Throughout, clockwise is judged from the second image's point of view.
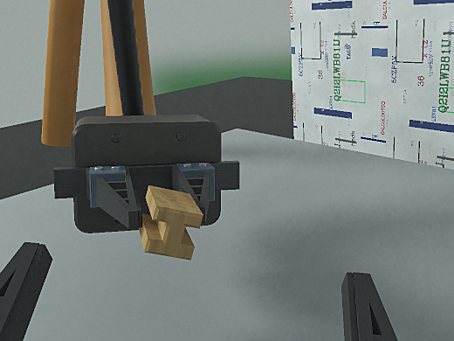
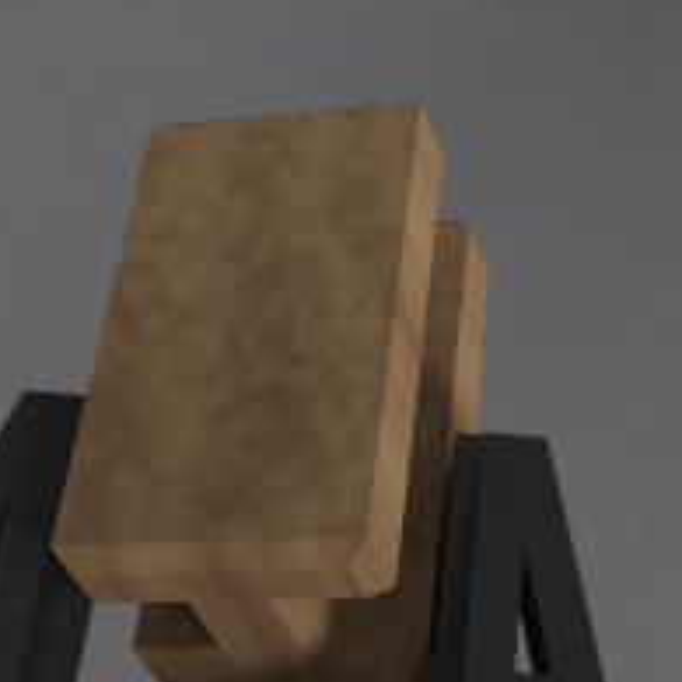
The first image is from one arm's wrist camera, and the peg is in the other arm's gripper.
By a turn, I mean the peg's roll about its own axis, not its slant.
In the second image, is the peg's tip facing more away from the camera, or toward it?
Away
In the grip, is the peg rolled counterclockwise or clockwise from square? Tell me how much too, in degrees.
15 degrees counterclockwise
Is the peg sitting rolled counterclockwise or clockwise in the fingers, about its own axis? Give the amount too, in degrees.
15 degrees counterclockwise
